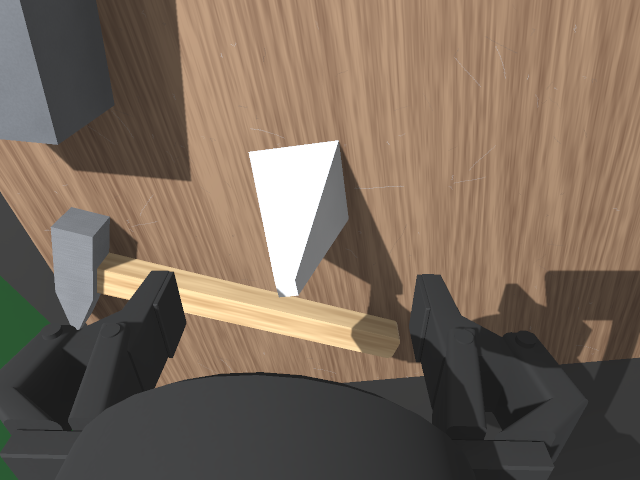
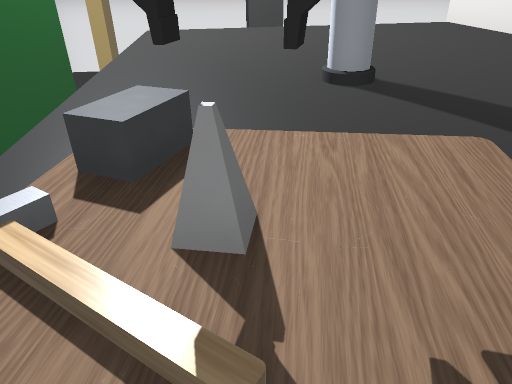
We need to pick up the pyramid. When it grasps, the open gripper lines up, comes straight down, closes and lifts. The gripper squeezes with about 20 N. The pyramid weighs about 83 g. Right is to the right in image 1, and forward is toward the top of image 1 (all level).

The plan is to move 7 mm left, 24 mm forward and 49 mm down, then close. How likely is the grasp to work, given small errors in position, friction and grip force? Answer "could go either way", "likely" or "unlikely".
unlikely
